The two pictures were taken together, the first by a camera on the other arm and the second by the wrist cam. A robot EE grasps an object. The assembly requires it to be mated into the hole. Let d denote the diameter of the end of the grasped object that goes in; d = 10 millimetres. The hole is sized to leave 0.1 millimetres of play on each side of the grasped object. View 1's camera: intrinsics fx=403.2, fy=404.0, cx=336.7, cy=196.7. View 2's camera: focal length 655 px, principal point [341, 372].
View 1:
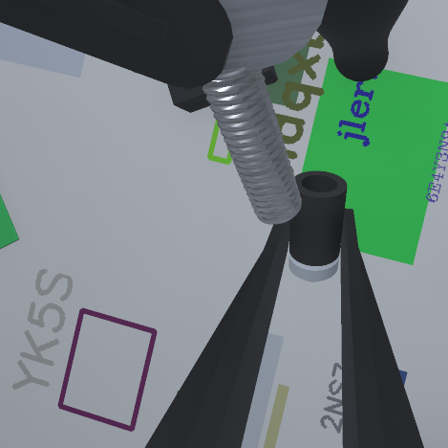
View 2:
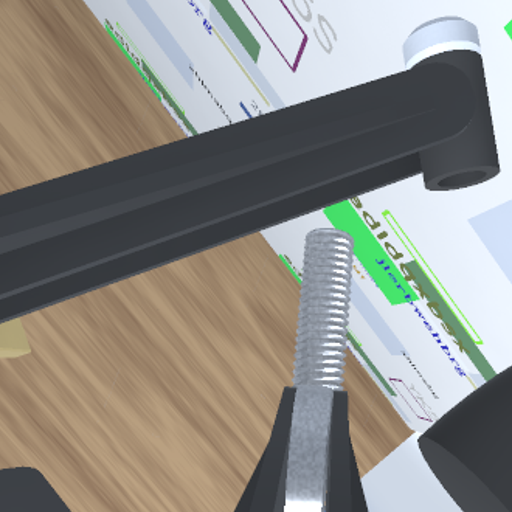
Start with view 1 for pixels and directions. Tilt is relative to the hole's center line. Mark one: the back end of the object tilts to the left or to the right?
left
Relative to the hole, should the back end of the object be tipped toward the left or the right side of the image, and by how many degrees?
Toward the right side, 14.4 degrees
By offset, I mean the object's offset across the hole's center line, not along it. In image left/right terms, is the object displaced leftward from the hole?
Yes
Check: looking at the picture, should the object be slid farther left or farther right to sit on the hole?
Farther right
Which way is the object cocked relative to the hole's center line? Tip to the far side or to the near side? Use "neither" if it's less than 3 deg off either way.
far side
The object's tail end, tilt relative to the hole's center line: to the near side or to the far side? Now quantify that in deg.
13.1 deg to the near side
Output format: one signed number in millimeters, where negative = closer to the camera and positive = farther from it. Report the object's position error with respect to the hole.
-29.2
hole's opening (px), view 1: [319, 183]
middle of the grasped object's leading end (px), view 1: [279, 208]
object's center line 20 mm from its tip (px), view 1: [249, 127]
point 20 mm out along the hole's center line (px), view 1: [324, 115]
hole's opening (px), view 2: [462, 179]
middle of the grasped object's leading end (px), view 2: [330, 238]
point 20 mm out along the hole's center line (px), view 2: [477, 273]
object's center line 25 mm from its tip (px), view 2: [319, 360]
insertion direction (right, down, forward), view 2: [-0.16, -0.99, 0.00]
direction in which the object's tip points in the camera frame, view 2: [0.07, -0.97, 0.24]
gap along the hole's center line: 9.4 mm
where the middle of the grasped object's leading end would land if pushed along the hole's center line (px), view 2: [322, 191]
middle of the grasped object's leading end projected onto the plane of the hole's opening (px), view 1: [278, 244]
